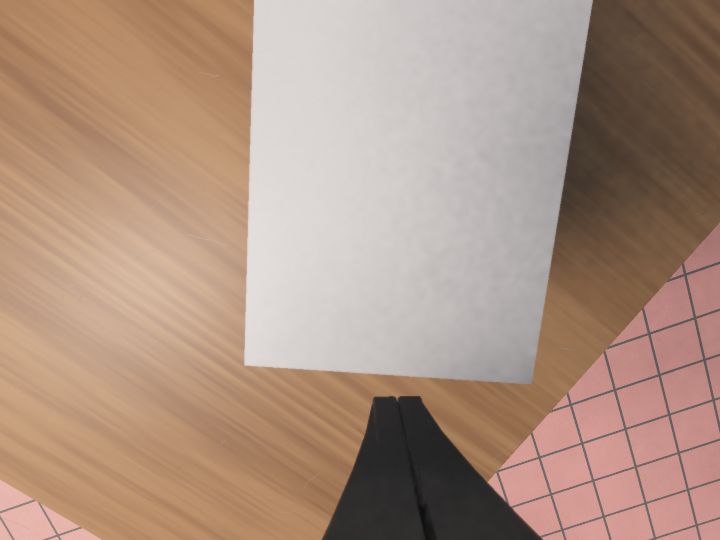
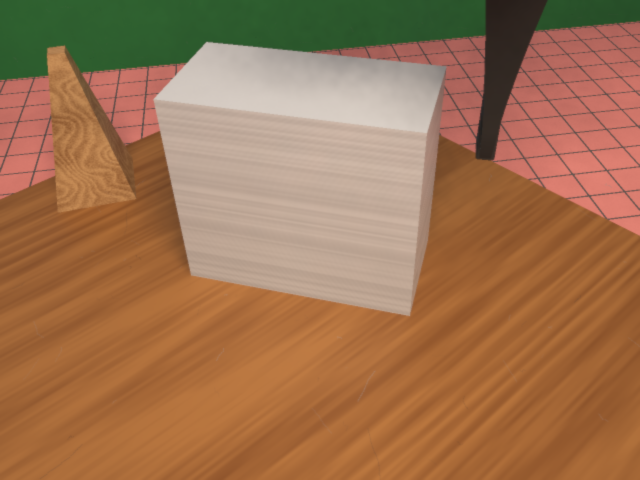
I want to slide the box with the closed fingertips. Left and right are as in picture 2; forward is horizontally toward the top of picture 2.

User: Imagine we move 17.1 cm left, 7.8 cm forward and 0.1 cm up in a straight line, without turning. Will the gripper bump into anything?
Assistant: Yes.
